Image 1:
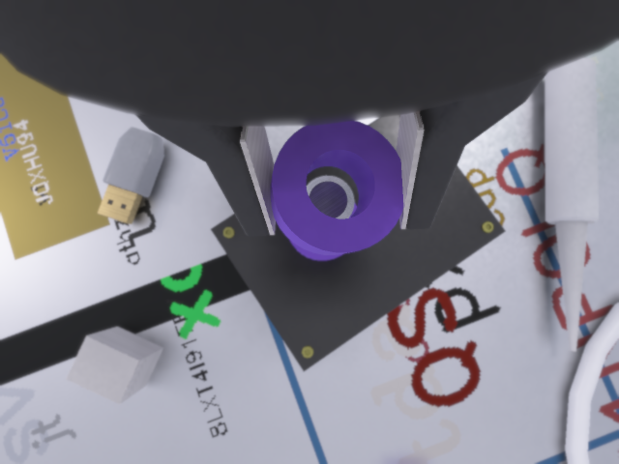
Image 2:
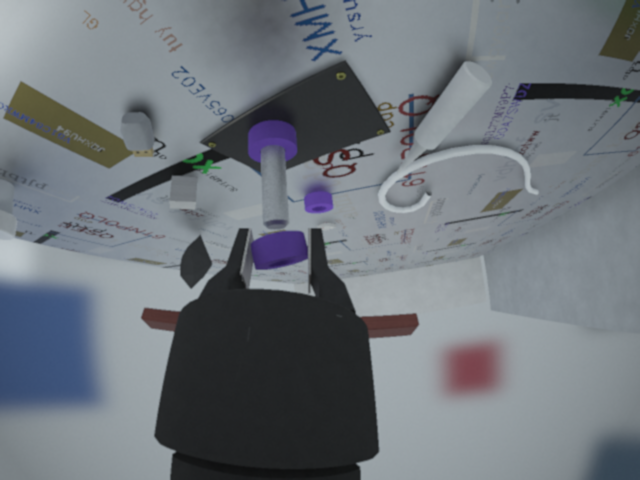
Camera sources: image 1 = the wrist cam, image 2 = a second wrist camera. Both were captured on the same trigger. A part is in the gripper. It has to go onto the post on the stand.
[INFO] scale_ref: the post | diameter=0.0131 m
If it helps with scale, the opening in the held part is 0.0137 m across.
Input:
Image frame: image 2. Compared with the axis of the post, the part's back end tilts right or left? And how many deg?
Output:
Right, 9°
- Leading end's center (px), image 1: [329, 195]
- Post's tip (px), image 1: [328, 200]
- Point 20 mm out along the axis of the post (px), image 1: [332, 181]
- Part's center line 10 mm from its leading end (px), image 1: [338, 186]
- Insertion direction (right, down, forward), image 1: [0.01, 0.10, 1.00]
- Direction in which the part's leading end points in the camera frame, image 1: [-0.14, 0.10, 0.98]
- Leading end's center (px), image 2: [277, 239]
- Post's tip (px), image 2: [276, 227]
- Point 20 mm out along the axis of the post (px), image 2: [279, 267]
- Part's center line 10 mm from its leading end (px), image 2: [281, 259]
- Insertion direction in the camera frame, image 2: [-0.09, -0.97, 0.24]
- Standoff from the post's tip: 0.63 cm
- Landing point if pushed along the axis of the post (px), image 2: [276, 227]
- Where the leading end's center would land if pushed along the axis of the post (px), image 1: [328, 200]
